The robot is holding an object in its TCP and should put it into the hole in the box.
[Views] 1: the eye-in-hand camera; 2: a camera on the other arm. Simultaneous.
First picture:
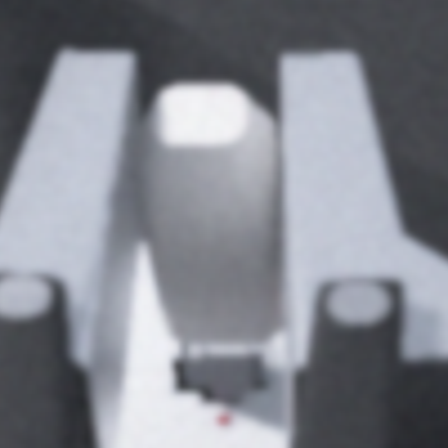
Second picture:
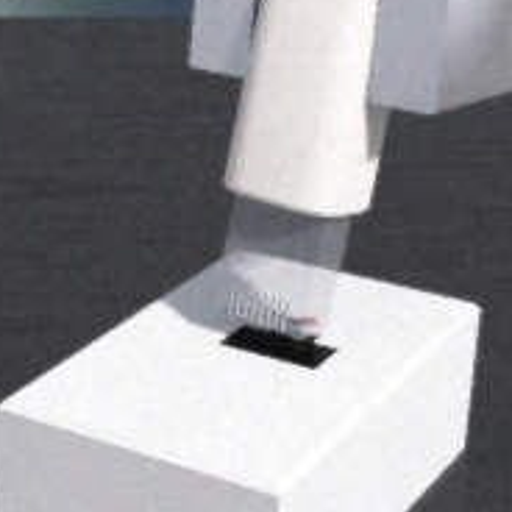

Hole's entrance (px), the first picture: (219, 373)
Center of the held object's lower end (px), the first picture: (233, 366)
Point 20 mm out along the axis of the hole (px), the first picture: (213, 265)
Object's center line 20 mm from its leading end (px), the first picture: (221, 278)
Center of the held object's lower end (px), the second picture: (268, 321)
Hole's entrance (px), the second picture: (278, 346)
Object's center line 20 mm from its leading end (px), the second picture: (303, 157)
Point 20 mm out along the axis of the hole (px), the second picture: (290, 184)
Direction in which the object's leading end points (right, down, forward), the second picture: [-0.16, 0.97, 0.21]
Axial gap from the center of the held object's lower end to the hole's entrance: 2 mm
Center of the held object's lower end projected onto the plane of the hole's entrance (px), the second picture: (267, 339)
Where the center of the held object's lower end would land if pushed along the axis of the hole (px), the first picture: (234, 378)
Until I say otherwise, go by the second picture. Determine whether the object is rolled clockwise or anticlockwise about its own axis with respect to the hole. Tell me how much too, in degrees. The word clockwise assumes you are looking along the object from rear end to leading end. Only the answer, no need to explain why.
5° clockwise
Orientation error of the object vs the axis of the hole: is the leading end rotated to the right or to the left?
Left
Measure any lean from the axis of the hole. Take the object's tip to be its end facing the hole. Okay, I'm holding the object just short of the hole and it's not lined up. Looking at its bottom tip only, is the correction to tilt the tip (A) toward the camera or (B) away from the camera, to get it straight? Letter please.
B
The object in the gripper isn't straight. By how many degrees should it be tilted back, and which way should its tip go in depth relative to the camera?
8°, tip away from the camera
